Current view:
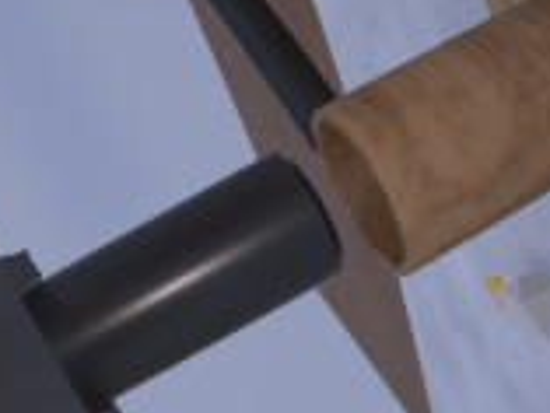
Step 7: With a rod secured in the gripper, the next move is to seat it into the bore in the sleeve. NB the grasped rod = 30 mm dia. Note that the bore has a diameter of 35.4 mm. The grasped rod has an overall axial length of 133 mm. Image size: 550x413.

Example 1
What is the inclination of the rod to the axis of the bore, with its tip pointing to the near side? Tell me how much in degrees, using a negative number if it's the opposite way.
0
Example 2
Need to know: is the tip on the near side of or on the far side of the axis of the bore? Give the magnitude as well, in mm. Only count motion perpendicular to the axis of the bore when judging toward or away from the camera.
Unclear from this view: probably between 3.0 mm to the near side and 10.0 mm to the far side. A closer look or another angle would help.
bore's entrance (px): [360, 193]
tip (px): [313, 209]
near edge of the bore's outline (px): [379, 183]
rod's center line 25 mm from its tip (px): [212, 265]
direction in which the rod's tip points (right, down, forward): [0.87, -0.48, -0.09]
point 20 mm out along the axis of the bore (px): [281, 237]
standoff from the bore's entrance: 11.0 mm
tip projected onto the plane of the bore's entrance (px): [356, 185]
